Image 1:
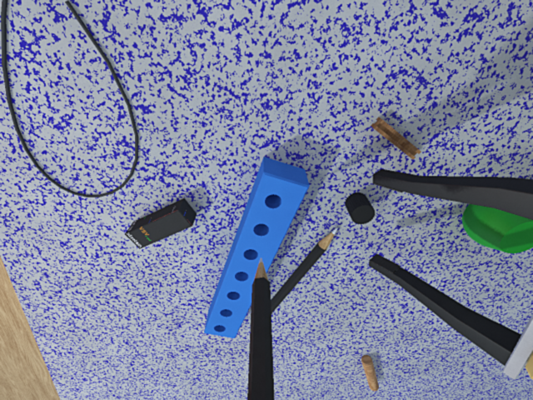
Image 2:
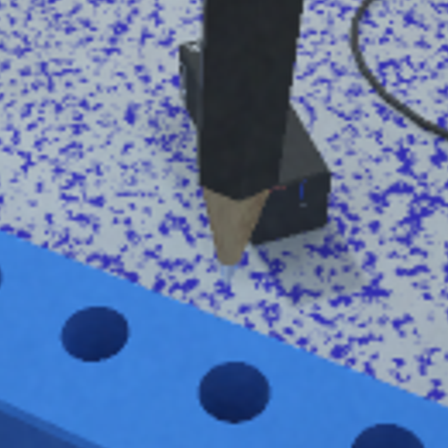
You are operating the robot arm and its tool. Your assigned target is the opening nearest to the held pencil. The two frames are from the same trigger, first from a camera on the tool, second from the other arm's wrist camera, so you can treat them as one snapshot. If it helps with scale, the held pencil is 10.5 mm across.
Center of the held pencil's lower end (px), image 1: [261, 258]
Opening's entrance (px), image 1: [261, 229]
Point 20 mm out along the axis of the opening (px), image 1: [261, 249]
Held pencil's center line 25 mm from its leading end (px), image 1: [261, 288]
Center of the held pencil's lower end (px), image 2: [226, 281]
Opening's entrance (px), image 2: [234, 391]
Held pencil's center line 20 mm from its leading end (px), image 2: [236, 176]
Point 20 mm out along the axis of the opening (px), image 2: [233, 315]
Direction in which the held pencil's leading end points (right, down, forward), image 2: [-0.04, 0.59, 0.81]
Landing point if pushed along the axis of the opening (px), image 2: [228, 391]
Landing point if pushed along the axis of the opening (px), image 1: [261, 230]
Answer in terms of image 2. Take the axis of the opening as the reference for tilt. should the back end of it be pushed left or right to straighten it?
left
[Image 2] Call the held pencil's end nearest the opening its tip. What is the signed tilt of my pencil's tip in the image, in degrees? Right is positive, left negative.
-4°
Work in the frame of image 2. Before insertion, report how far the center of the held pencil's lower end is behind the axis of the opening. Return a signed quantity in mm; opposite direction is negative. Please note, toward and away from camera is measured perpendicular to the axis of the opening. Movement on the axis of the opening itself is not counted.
0.1
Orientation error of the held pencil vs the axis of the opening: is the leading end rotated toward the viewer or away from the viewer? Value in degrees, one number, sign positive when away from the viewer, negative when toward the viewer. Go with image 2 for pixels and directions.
1
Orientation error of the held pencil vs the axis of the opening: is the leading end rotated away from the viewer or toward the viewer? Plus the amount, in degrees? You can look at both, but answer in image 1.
4° away
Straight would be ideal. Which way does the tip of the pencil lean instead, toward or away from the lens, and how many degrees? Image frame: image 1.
Away from the lens, 4°
